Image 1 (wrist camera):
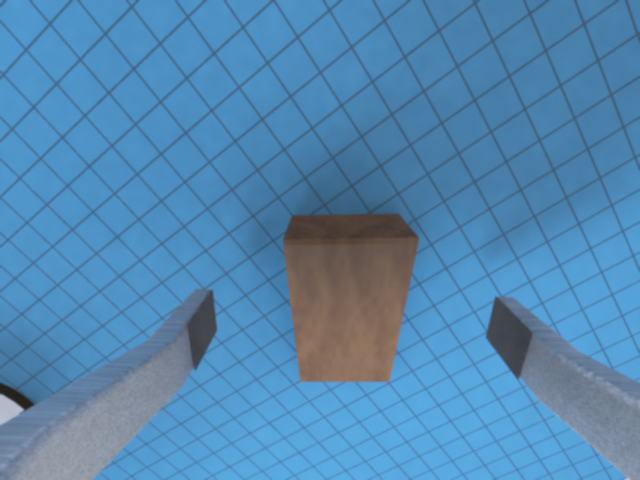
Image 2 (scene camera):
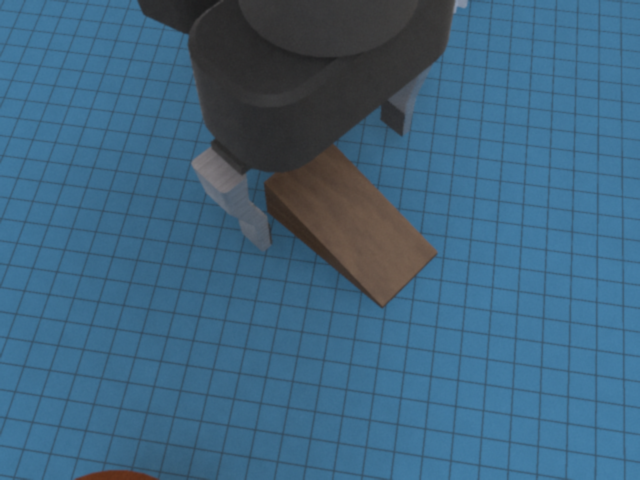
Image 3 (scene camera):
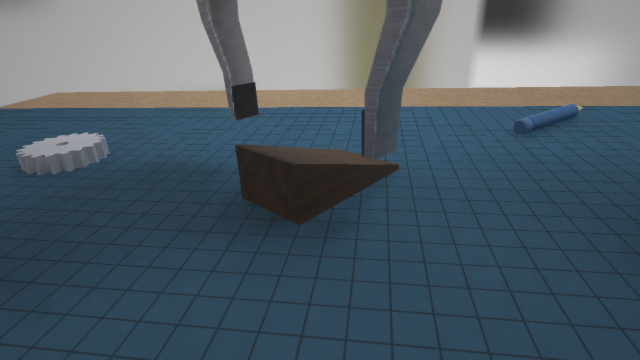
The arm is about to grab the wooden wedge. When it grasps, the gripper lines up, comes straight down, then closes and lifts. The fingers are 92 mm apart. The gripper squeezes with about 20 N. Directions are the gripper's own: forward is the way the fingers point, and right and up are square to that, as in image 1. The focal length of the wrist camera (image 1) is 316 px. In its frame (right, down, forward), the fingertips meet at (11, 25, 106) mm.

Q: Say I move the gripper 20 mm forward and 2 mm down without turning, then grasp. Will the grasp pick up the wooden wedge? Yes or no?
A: Yes

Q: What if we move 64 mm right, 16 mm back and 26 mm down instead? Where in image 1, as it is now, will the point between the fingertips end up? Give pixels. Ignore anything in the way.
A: (556, 418)

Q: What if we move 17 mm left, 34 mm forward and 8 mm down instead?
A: (307, 285)

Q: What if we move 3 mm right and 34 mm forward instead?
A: (353, 270)

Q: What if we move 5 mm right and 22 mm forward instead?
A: (360, 283)
